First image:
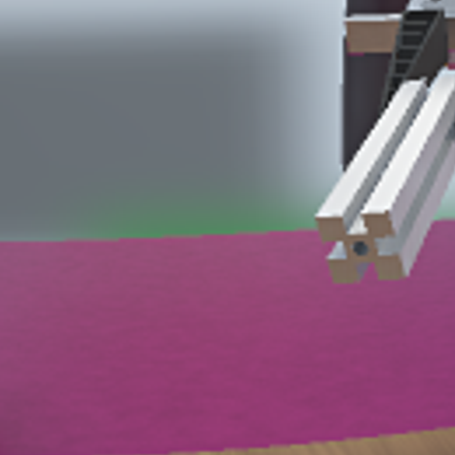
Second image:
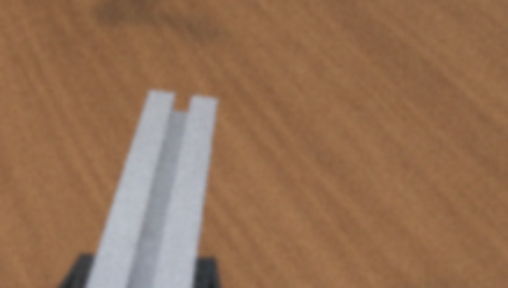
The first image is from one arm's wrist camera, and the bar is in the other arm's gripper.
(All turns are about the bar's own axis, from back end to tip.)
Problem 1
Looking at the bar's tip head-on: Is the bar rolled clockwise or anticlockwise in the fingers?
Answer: anticlockwise

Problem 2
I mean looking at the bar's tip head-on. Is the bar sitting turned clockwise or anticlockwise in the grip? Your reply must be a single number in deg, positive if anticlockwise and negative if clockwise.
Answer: 7

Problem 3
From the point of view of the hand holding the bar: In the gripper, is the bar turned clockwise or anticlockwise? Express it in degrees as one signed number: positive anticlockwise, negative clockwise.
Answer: -7

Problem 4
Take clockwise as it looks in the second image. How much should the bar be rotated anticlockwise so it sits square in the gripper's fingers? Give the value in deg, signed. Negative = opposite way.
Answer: 7
